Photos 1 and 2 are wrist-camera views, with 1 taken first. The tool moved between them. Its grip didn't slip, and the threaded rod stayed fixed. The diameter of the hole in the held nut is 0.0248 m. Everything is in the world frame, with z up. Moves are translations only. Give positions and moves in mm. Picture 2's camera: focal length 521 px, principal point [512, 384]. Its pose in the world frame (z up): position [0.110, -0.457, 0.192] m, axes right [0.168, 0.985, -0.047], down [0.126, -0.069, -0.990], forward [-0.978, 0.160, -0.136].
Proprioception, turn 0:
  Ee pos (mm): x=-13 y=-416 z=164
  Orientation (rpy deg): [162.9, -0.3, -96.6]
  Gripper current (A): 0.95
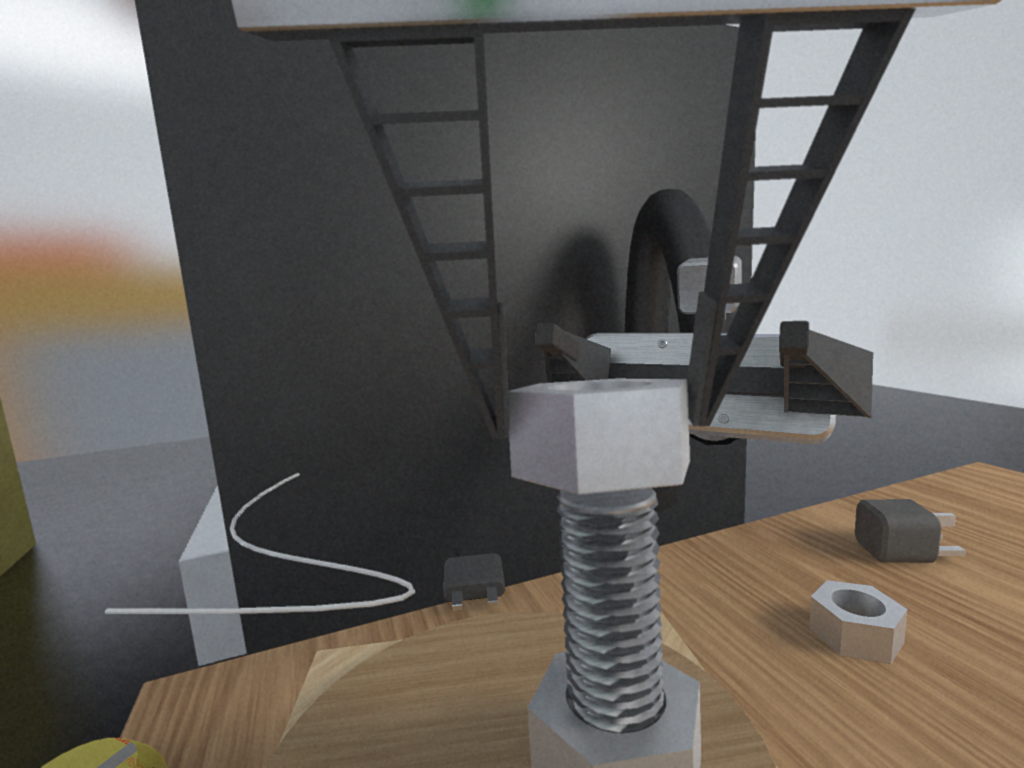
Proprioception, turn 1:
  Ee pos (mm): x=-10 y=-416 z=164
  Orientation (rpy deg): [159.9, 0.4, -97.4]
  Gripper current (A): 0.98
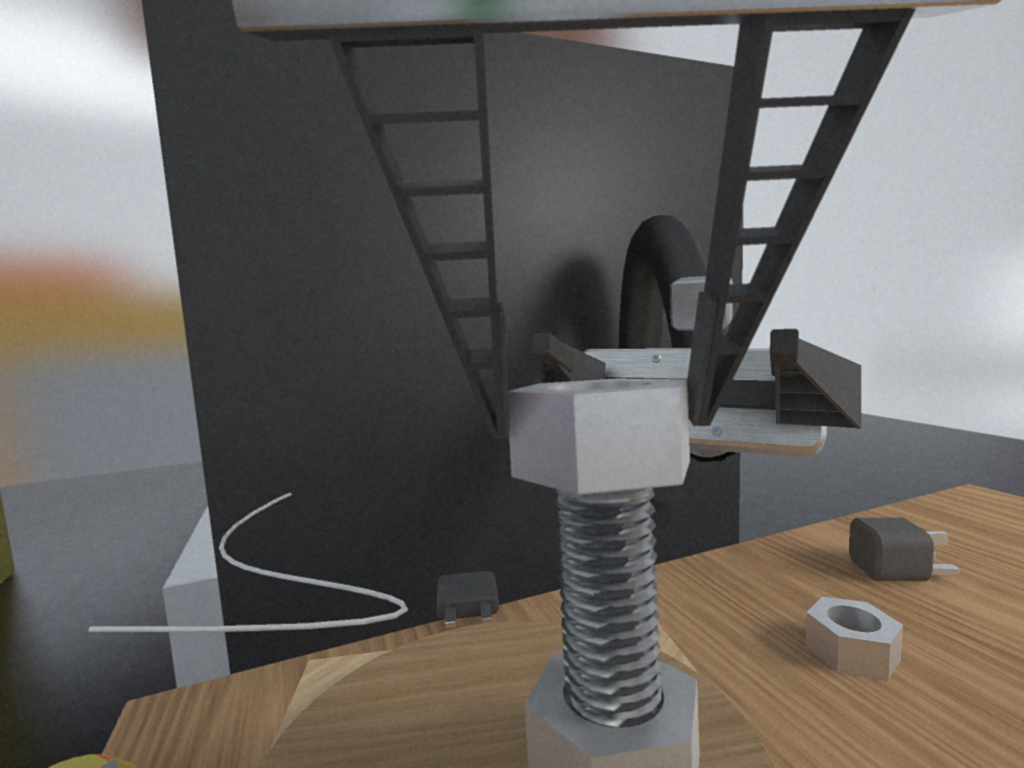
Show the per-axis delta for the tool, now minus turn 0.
x=3 y=0 z=0

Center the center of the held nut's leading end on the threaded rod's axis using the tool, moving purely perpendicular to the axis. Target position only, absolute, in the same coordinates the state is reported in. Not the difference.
x=-10 y=-416 z=164

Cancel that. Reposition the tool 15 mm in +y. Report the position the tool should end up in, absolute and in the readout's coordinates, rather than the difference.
x=-10 y=-401 z=164
